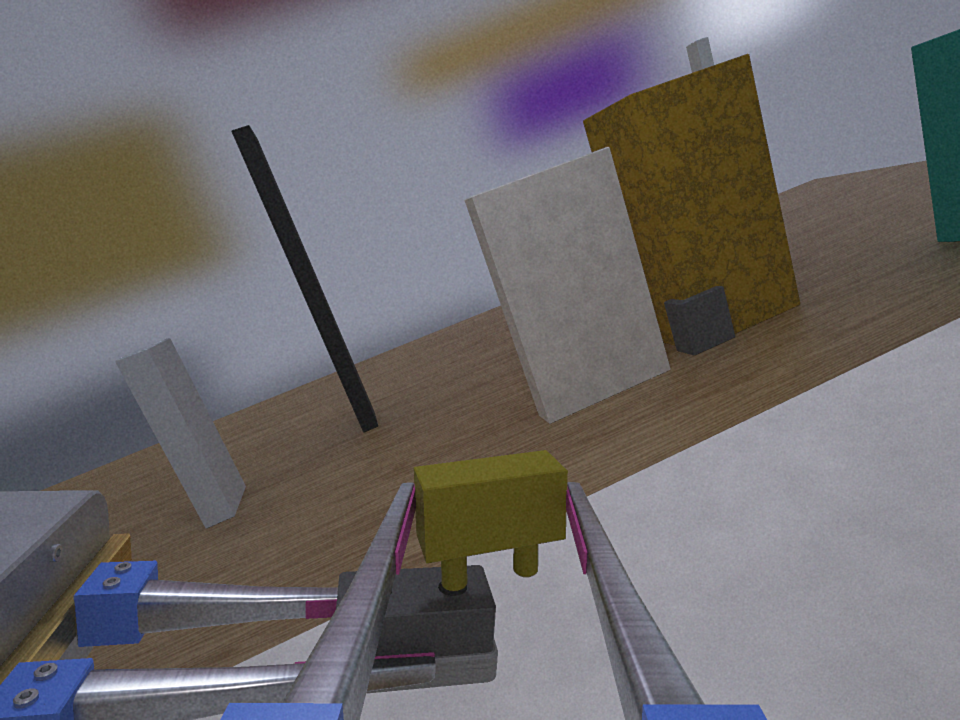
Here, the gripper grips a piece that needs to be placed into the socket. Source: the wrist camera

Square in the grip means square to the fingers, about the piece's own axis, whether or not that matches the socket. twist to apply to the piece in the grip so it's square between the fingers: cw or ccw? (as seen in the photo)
cw

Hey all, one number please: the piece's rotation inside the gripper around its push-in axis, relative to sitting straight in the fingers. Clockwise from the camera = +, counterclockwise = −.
-17°

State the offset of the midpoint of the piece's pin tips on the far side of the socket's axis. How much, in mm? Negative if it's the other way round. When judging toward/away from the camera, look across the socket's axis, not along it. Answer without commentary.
2.6

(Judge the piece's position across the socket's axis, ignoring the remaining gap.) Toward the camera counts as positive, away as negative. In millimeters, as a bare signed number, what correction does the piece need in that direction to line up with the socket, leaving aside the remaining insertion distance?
2.6

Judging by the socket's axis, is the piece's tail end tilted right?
No

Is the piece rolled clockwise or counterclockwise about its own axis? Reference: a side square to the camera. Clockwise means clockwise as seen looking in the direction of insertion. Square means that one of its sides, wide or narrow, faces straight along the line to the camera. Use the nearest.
Counterclockwise

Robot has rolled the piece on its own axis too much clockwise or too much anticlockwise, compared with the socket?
anticlockwise

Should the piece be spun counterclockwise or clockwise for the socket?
Clockwise

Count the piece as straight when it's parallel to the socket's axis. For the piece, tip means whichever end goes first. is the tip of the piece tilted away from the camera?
yes

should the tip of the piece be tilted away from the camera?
no

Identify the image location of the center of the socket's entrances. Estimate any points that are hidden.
(415, 589)

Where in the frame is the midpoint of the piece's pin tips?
(490, 577)

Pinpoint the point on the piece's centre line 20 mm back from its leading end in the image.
(490, 517)

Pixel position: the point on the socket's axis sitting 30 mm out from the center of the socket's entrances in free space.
(418, 495)

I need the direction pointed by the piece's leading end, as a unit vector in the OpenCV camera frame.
[0.01, 0.97, 0.24]

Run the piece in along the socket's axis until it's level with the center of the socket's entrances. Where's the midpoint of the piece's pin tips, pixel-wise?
(490, 587)

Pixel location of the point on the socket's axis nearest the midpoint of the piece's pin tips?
(415, 579)

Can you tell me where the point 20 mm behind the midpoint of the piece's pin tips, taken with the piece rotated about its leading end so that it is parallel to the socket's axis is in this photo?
(494, 516)
